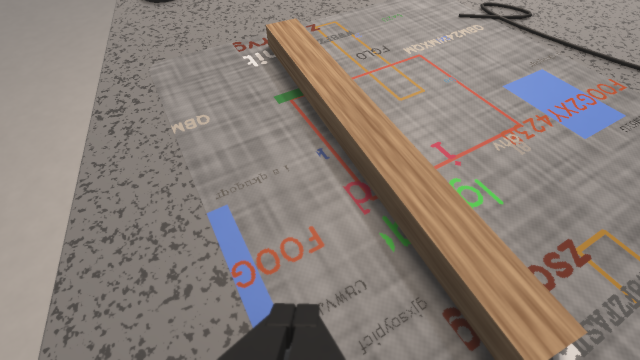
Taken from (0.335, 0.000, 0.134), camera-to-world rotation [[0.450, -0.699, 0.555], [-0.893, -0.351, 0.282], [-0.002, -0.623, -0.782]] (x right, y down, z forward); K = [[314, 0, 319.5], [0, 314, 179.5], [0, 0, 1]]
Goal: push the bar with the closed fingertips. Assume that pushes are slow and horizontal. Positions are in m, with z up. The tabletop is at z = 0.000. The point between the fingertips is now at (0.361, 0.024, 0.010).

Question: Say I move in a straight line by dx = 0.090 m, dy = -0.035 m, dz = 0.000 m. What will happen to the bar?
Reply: It slides, and turns counterclockwise by about 15° (seen from above).

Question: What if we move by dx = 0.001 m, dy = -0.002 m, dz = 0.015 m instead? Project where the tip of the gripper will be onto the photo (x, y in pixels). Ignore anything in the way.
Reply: (300, 302)

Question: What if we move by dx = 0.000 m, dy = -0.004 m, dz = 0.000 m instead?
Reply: (305, 318)
